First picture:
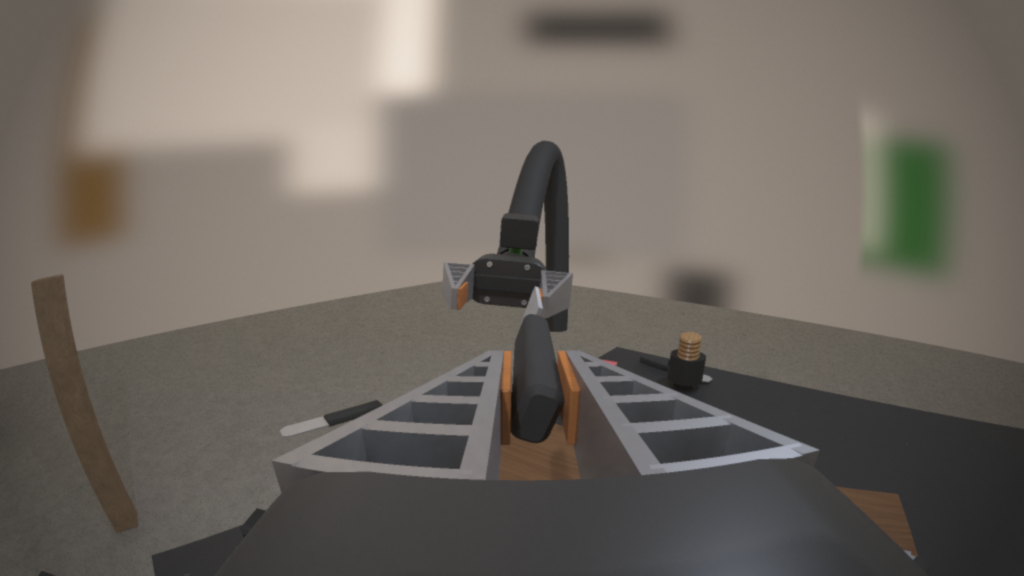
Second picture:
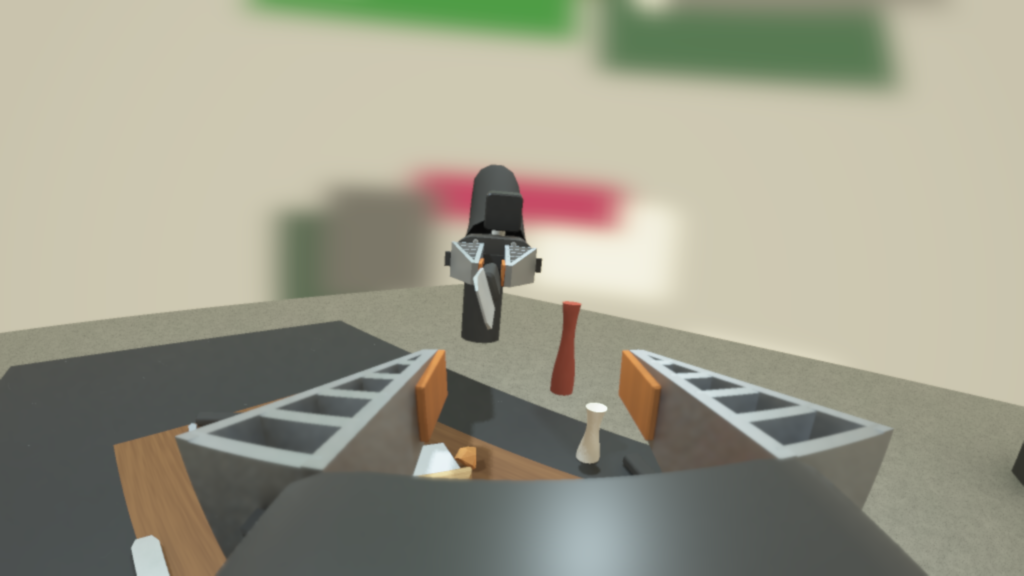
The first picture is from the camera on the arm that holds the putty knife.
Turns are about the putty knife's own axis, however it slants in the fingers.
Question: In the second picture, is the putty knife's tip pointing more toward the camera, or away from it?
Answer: Toward
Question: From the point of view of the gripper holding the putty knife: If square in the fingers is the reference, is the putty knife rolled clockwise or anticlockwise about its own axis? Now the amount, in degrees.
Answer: 20° clockwise
